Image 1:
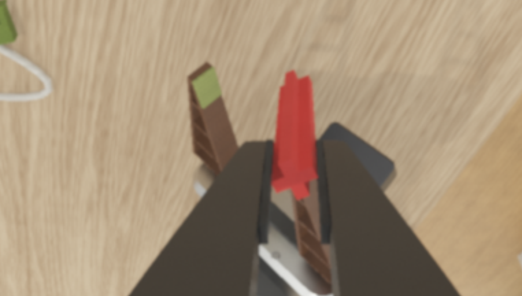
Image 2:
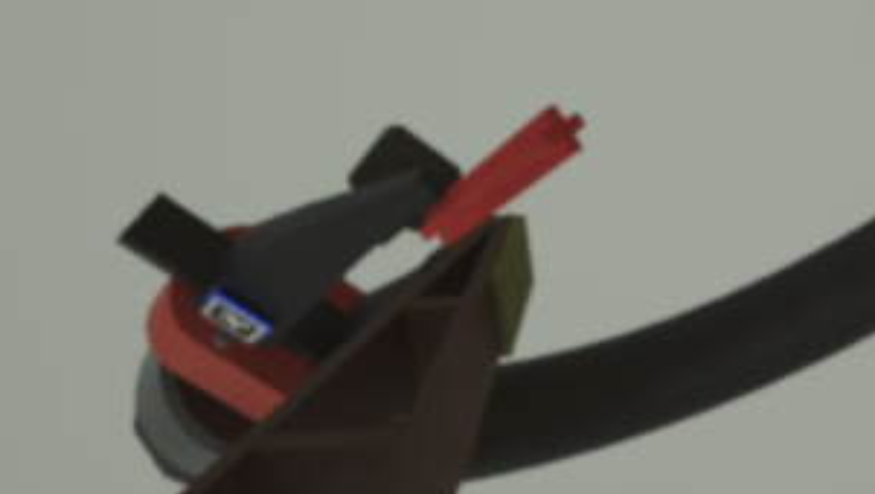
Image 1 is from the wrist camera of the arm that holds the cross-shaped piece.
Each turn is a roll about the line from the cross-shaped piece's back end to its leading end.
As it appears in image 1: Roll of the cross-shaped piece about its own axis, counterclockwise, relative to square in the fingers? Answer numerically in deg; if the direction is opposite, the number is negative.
24.2

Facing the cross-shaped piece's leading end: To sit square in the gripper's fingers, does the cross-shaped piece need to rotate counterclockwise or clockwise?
counterclockwise
